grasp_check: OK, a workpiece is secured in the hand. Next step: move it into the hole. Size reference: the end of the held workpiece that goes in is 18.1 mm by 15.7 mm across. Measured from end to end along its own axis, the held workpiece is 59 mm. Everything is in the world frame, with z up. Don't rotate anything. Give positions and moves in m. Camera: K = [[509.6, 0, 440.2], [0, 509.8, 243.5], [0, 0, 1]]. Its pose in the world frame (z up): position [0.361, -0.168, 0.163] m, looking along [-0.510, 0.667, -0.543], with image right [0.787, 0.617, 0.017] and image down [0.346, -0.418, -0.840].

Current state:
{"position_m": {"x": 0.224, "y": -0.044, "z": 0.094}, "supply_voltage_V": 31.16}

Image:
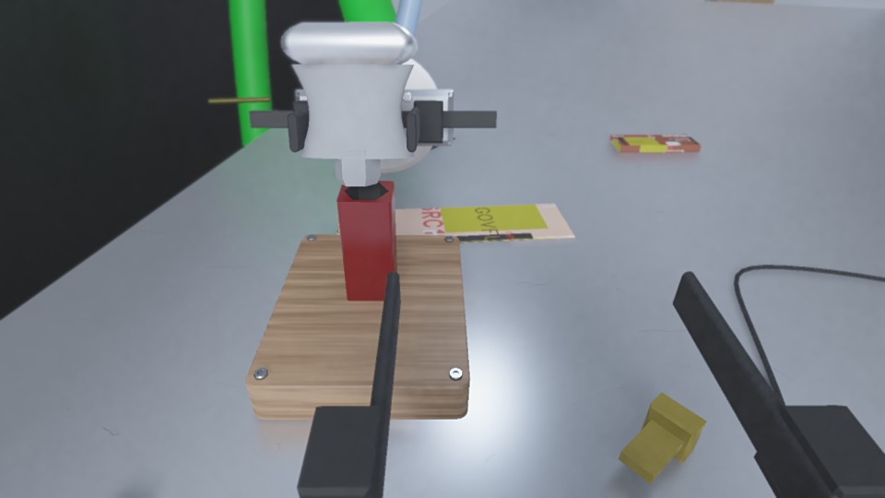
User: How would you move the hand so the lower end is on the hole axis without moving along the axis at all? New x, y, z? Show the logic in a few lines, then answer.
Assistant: Now at {"x": 0.224, "y": -0.044, "z": 0.094}
Move by {"x": 0.002, "y": 0.002, "z": 0.000}
x: 0.224 + 0.002 = 0.226
y: -0.044 + 0.002 = -0.042
z: 0.094 + 0.000 = 0.094
Answer: {"x": 0.226, "y": -0.042, "z": 0.094}
